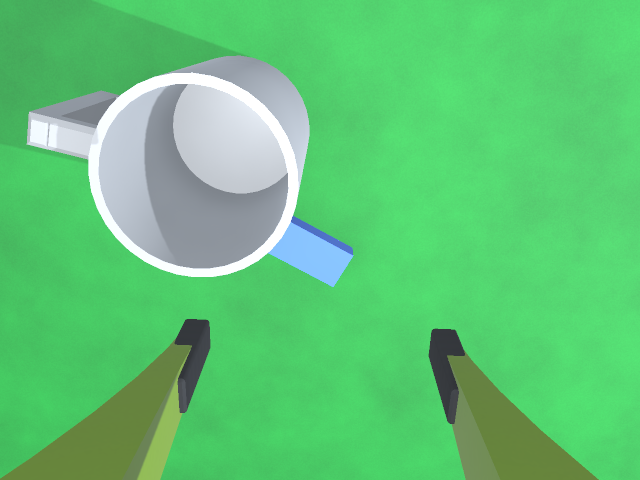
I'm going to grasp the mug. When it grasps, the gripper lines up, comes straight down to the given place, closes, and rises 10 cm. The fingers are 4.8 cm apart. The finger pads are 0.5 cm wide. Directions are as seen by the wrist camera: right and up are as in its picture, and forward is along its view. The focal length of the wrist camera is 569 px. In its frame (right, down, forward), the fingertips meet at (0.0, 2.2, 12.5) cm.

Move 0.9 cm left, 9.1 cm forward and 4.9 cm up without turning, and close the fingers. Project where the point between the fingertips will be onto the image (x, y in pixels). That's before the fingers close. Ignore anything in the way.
(296, 167)

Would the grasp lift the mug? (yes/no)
yes
